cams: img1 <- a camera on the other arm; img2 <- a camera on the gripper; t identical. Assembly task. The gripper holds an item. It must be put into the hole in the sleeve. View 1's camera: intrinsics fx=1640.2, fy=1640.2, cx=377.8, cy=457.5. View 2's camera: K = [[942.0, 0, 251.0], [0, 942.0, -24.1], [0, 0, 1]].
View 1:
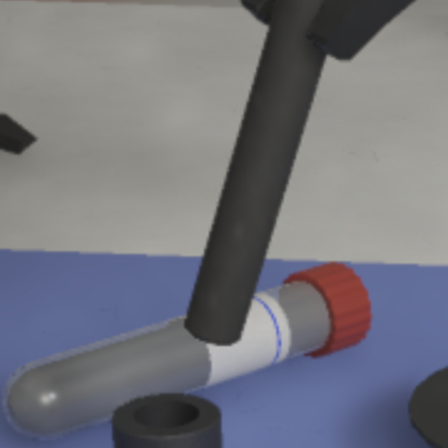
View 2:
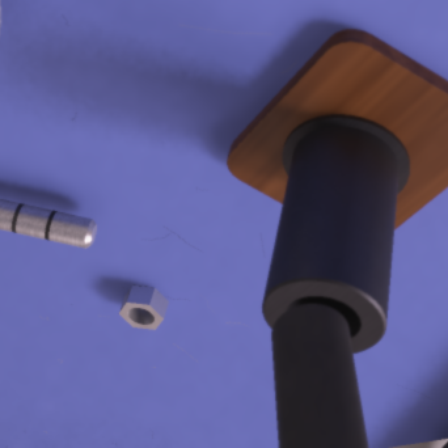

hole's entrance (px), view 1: [166, 414]
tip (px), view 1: [211, 335]
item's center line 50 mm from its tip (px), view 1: [285, 82]
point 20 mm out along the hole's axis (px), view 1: [160, 313]
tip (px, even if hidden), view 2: [309, 329]
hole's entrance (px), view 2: [323, 319]
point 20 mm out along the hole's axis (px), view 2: [306, 439]
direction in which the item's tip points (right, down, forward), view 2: [-0.03, -0.40, 0.92]
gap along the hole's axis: 11.2 mm
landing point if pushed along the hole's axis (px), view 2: [319, 265]
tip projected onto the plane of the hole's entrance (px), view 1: [213, 389]

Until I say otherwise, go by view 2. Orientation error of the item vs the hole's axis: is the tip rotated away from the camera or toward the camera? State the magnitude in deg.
away, 13 degrees

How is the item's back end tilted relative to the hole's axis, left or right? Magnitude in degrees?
right, 11 degrees

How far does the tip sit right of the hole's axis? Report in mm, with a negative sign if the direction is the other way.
-1.8

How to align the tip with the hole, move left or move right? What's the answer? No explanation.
right

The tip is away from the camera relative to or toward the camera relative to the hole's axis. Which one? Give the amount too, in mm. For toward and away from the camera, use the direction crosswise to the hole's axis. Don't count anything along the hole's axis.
toward, 13.7 mm

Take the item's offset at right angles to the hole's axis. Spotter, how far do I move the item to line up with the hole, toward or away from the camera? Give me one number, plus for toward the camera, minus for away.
-13.7 mm

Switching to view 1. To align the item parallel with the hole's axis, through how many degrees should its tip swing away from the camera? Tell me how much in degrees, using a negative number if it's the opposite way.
0

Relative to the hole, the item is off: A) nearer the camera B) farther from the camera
B
